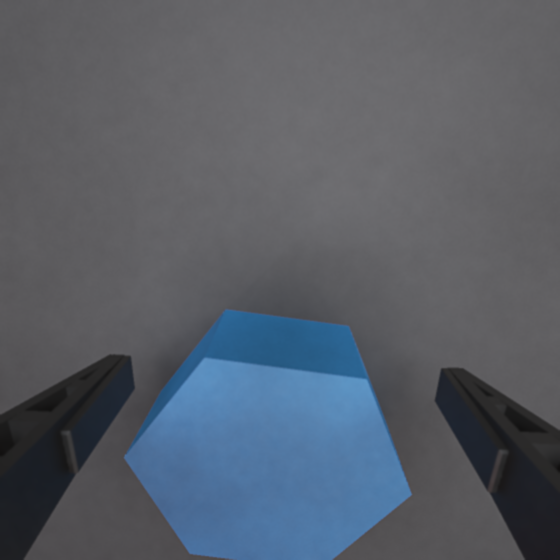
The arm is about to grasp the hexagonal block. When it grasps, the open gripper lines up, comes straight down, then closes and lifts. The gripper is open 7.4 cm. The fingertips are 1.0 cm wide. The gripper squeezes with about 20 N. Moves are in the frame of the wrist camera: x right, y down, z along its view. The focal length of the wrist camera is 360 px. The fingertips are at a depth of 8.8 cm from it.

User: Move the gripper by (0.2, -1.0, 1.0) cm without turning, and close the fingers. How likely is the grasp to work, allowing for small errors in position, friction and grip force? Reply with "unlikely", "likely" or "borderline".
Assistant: unlikely

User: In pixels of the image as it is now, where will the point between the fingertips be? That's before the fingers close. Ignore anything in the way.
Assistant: (291, 331)
